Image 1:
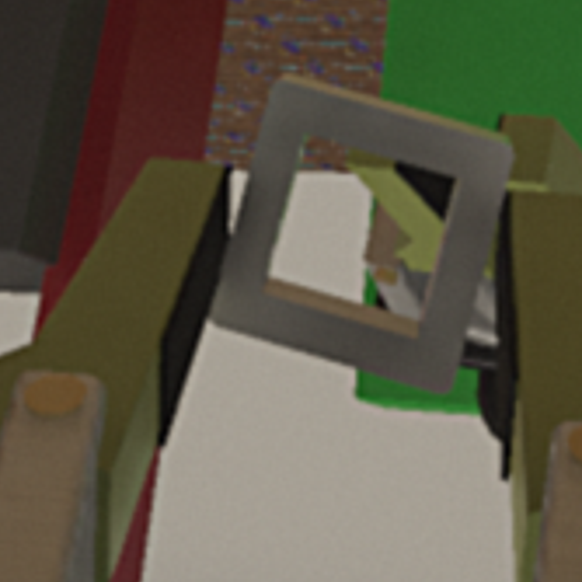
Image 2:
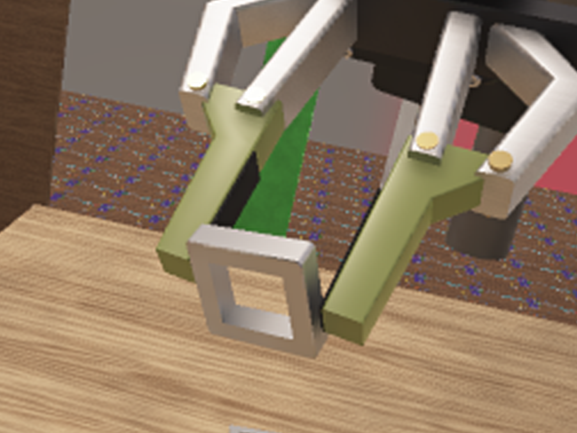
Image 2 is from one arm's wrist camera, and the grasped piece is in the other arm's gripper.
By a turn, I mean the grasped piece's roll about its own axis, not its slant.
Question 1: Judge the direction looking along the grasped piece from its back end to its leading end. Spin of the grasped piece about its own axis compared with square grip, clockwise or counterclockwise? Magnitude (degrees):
clockwise, 11°
